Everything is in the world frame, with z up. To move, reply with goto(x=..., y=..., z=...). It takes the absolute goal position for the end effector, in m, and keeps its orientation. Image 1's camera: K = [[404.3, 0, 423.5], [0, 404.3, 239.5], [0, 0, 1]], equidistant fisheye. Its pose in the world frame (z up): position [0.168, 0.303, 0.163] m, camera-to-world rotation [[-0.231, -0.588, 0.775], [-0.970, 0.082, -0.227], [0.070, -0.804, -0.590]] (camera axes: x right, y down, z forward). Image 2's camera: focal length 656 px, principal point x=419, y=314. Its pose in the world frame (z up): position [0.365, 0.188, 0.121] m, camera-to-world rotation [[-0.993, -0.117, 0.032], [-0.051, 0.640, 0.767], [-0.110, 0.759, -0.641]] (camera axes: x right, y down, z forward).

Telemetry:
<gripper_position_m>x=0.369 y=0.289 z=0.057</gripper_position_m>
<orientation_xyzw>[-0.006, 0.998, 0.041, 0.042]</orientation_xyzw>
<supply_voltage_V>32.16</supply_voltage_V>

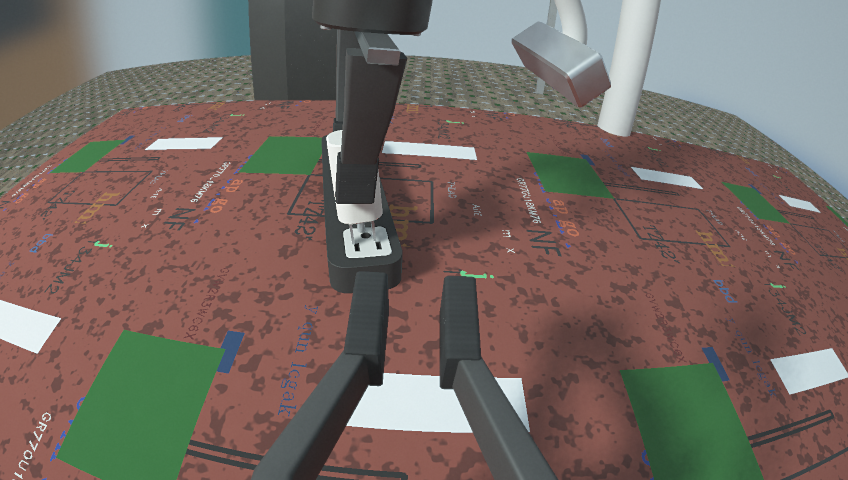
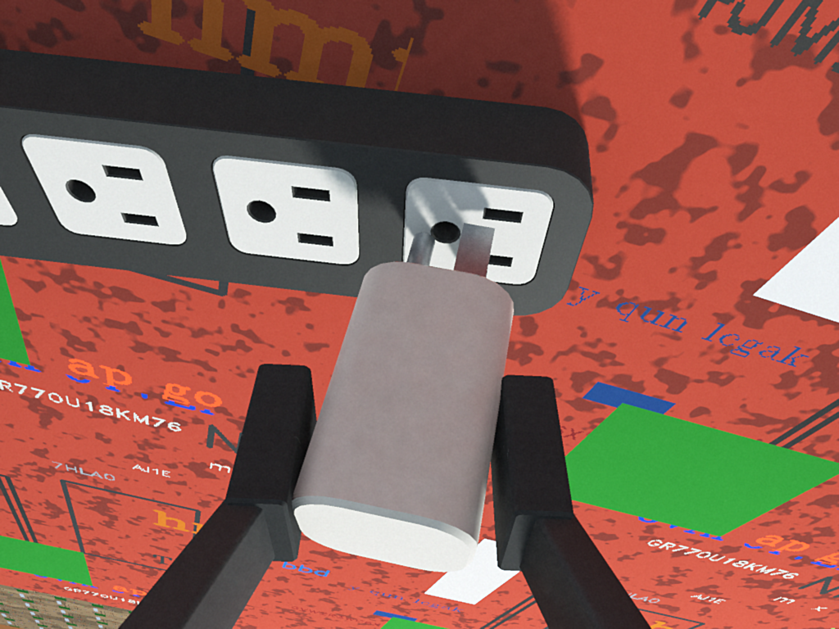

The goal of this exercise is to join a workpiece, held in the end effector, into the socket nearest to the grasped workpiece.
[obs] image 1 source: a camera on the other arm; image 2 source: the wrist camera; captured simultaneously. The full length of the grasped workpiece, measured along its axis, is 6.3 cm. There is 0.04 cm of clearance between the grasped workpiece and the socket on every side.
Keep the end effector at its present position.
goto(x=0.369, y=0.289, z=0.057)
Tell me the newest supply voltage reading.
32.16 V
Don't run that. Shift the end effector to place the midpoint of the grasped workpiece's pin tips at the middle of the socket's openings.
goto(x=0.365, y=0.287, z=0.056)
